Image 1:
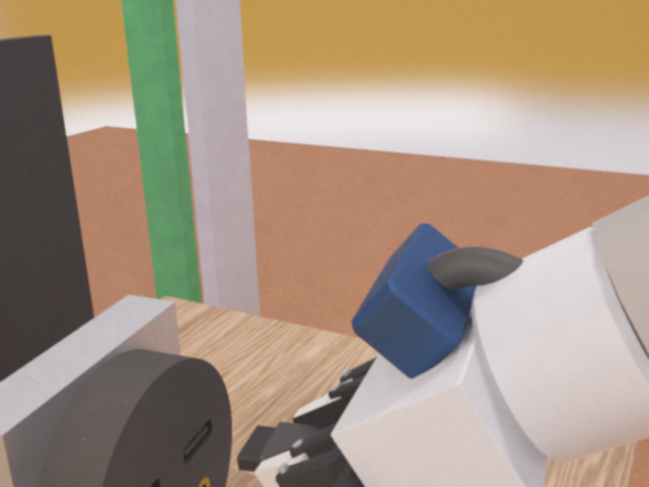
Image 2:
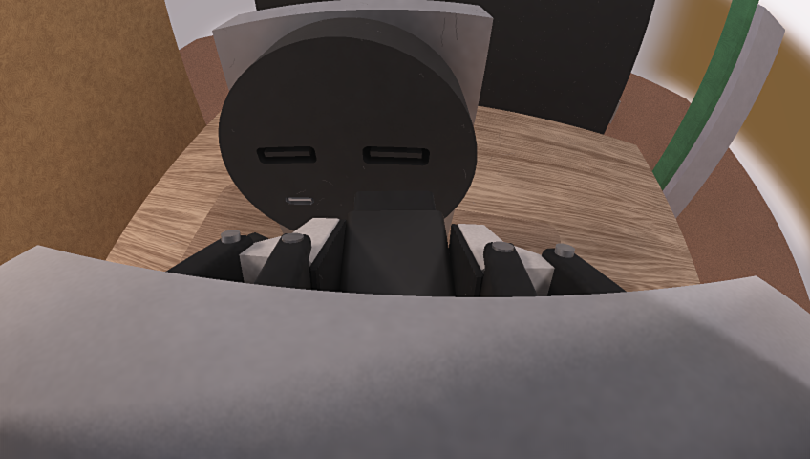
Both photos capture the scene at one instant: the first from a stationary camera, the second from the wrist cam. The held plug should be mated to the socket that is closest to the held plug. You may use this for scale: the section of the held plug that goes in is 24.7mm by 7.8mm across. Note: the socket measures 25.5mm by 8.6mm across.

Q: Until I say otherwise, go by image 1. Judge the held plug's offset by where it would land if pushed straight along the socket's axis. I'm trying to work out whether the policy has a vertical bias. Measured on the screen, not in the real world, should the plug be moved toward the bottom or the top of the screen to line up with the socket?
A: Bottom
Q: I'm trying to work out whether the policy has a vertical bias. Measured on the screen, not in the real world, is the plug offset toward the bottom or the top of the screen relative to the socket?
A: Top
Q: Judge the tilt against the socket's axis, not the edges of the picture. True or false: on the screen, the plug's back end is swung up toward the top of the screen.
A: True
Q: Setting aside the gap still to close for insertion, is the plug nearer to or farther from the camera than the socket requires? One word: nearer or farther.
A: nearer
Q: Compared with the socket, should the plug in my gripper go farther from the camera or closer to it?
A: It should go farther from the camera.
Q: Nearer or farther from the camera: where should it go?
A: farther
